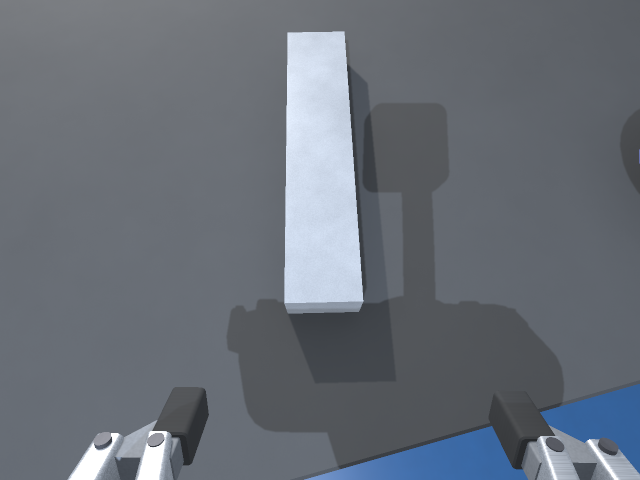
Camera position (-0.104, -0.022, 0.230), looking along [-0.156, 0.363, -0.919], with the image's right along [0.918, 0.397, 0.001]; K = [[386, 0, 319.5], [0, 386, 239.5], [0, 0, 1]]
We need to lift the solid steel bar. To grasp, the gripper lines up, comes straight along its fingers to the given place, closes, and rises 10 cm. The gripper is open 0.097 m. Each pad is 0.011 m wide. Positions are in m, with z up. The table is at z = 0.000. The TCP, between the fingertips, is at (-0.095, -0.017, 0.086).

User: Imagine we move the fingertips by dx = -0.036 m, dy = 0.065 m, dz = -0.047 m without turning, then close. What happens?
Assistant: The fingers miss it, and close on air.

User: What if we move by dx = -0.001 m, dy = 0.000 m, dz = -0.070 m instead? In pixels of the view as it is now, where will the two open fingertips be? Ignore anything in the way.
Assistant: (241, 402) and (431, 404)

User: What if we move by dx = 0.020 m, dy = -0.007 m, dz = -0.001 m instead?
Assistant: (248, 449) and (541, 453)
